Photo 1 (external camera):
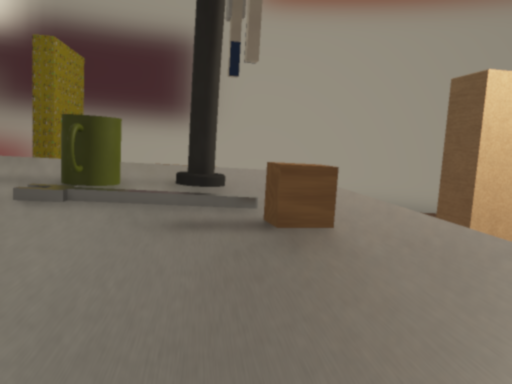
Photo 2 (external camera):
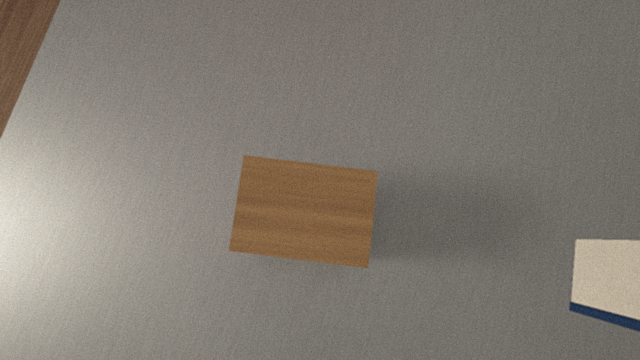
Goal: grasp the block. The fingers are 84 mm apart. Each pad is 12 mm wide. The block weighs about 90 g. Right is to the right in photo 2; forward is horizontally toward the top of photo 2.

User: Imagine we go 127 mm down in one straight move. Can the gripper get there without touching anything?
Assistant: Yes
